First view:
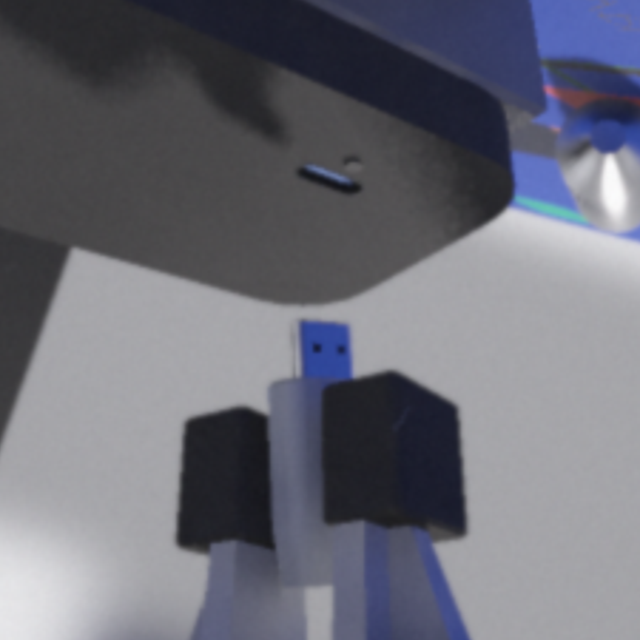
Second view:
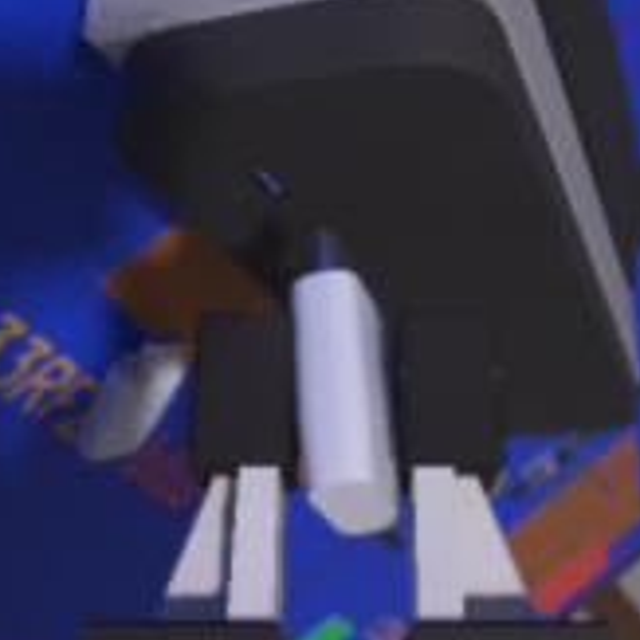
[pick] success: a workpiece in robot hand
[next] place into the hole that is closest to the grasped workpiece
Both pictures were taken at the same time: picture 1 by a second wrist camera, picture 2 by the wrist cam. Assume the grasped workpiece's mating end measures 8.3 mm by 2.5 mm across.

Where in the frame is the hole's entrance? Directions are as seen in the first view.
x=330, y=180
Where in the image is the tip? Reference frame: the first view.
x=321, y=322
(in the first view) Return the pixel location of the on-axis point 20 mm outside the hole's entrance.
x=333, y=344
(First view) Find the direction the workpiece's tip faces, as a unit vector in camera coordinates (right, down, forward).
[-0.05, -0.95, 0.32]
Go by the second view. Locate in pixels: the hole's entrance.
x=268, y=186
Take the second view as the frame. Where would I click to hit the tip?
x=333, y=247
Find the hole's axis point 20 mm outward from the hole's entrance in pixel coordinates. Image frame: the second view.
x=260, y=345
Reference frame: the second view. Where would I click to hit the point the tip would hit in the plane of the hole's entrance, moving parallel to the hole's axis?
x=335, y=150
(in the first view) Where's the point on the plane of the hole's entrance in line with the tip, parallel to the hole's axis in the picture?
x=319, y=233
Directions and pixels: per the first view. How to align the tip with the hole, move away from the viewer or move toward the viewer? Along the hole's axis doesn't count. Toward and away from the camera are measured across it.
toward
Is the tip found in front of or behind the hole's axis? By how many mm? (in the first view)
behind, 12.7 mm
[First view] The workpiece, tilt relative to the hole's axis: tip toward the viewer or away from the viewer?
toward
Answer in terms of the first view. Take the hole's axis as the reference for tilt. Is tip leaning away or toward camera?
toward
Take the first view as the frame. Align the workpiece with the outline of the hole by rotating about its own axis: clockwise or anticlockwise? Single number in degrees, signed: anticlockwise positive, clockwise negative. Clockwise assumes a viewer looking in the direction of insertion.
0
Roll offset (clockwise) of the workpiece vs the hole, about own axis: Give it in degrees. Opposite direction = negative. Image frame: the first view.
0
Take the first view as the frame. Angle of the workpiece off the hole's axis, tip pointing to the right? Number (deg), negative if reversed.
-2
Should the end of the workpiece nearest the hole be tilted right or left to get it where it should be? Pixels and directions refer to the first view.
right
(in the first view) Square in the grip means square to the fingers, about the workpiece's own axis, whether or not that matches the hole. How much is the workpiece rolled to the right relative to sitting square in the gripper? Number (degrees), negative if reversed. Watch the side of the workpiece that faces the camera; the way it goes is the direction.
-19
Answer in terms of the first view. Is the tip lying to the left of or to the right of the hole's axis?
left
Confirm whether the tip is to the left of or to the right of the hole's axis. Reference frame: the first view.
left
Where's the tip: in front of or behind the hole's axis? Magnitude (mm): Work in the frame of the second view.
in front, 10.2 mm
